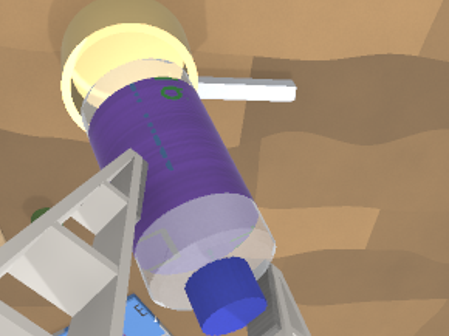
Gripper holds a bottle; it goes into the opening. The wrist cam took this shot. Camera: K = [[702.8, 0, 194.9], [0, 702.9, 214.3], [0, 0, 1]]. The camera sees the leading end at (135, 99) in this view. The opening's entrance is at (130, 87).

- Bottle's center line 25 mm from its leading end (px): (162, 159)
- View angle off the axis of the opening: 29 degrees
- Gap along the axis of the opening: 5.6 mm
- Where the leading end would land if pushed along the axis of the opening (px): (133, 90)
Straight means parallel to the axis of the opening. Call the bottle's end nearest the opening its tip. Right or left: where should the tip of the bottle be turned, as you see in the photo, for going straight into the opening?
right
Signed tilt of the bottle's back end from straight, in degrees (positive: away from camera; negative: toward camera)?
+17°
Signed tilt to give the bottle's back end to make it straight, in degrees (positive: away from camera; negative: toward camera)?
-17°
